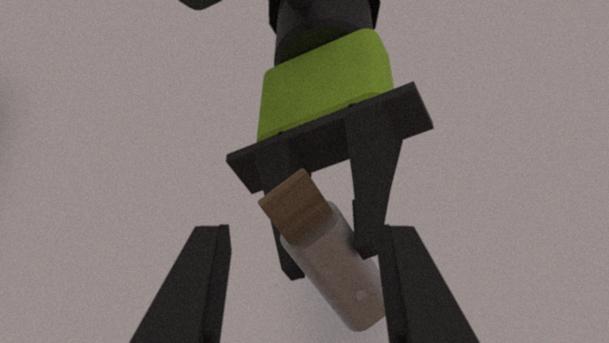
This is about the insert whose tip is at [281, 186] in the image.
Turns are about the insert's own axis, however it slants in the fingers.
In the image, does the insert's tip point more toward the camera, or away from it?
toward
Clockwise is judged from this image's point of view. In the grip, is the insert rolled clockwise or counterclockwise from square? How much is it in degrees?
counterclockwise, 27.9°
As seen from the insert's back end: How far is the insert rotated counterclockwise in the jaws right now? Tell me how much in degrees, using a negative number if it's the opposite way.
-27.9
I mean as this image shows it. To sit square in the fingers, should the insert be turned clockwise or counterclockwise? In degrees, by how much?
clockwise, 27.9°
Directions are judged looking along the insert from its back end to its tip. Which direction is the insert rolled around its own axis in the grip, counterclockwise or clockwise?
clockwise
